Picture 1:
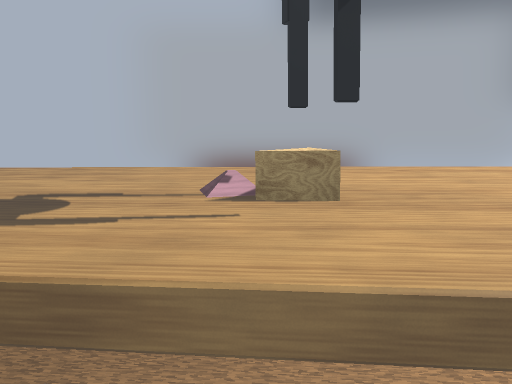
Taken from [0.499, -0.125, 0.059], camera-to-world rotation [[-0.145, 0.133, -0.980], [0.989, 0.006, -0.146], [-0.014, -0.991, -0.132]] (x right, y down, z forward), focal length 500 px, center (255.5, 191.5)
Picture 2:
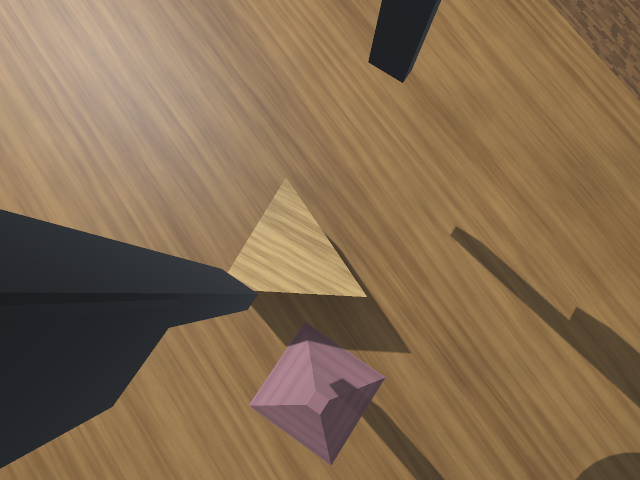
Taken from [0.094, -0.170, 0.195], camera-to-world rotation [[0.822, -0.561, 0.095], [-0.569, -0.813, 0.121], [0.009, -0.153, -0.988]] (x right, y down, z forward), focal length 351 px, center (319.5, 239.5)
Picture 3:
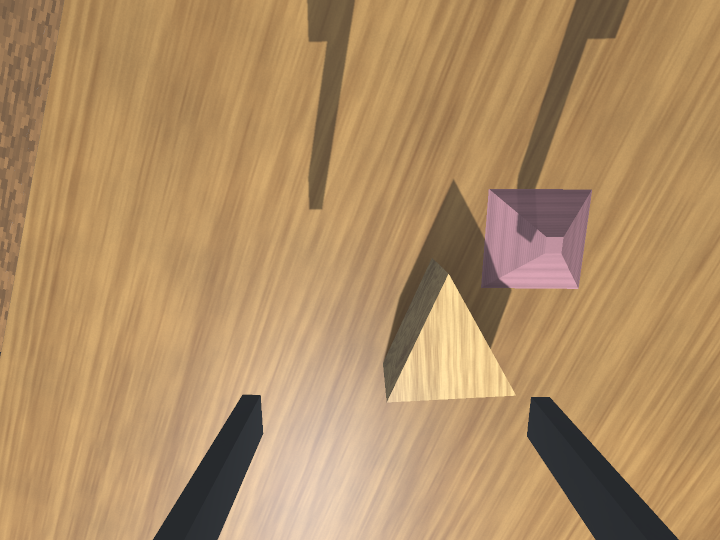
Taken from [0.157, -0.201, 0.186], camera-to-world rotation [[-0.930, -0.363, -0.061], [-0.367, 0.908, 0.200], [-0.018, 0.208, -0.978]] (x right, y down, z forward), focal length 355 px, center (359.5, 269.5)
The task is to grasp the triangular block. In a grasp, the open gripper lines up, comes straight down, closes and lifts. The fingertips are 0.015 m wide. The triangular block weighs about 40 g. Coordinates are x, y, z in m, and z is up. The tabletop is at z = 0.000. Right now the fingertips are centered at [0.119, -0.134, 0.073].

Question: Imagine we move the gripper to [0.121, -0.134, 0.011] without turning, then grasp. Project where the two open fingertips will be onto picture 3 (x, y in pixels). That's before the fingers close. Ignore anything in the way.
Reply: [292, 340] and [471, 341]

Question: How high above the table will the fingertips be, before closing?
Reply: 0.011 m

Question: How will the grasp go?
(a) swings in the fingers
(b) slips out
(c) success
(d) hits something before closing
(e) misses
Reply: d
